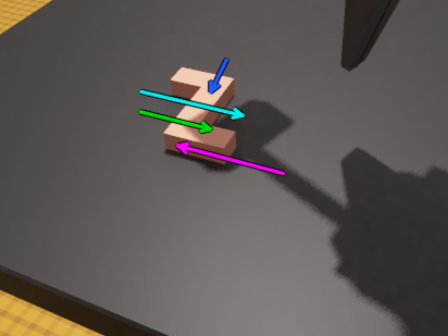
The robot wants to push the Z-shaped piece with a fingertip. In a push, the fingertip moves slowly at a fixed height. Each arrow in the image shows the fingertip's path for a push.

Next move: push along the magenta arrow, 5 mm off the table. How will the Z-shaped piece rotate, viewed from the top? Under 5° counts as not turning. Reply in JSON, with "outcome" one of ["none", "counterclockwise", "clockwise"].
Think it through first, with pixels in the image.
The push goes from (283, 173) to (178, 145).
In the image, it goes mostly left.
The center of mass is at (201, 111).
The push's line passes below the center of mass.
Pushing left, below the center of mass, turns it clockwise.
Answer: {"outcome": "clockwise"}
